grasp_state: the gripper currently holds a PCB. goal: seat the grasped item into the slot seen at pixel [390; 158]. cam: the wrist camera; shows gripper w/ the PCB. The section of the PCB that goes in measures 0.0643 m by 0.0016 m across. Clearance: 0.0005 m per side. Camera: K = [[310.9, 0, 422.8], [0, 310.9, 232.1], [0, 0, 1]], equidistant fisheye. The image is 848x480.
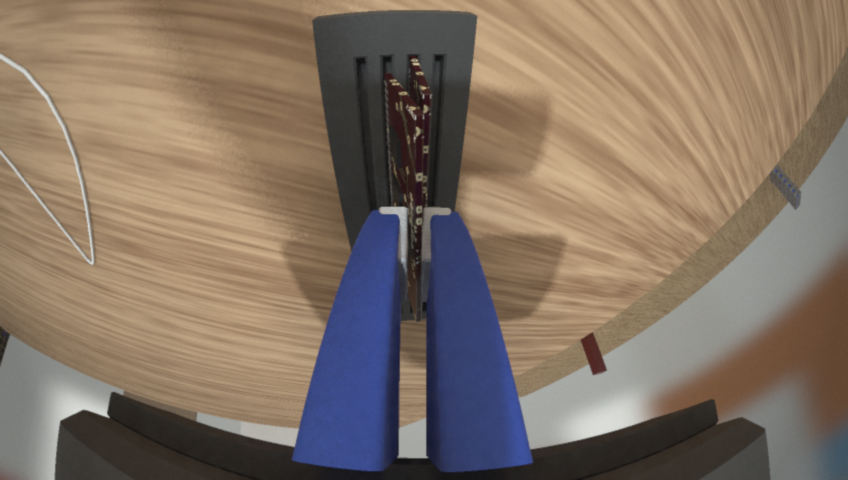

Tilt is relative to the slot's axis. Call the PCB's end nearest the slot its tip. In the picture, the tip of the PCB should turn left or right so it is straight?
right
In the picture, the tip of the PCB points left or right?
left
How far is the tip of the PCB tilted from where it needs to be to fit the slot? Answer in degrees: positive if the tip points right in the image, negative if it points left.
-8°
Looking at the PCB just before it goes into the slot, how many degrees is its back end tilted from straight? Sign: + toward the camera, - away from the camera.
+5°
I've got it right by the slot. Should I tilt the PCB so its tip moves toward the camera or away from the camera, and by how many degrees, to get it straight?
Tip toward the camera, 5°
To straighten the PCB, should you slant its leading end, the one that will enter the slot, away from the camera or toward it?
toward
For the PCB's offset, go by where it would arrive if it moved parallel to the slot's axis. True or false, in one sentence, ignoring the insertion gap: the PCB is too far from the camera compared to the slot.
True, it is too far from the camera.
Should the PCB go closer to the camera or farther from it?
Closer
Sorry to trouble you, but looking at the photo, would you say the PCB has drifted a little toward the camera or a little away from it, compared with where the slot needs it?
away
